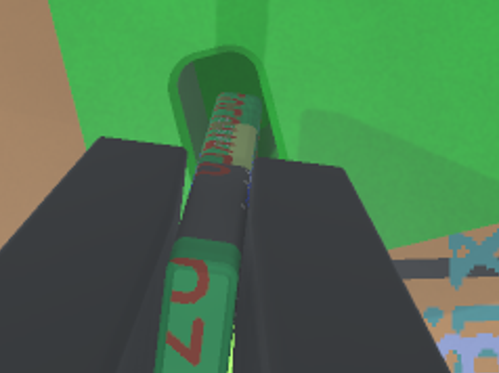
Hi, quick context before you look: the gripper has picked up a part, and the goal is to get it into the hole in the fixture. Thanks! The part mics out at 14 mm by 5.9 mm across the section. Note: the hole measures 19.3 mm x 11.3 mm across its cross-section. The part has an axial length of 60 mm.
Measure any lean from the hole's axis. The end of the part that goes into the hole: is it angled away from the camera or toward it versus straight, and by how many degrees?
Away from the camera, 2°
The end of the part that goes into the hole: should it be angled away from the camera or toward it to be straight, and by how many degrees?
Toward the camera, 2°
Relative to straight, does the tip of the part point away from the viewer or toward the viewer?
away
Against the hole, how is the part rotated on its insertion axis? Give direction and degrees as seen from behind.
Clockwise 21°
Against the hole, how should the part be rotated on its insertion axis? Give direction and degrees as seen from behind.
Anticlockwise 21°
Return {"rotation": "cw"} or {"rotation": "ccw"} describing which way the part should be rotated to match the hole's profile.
{"rotation": "ccw"}
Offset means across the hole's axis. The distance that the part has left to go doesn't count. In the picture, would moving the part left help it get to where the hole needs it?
Yes
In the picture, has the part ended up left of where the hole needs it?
No
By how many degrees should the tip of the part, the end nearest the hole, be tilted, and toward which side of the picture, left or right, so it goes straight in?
2° to the left
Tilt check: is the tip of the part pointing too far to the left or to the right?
right
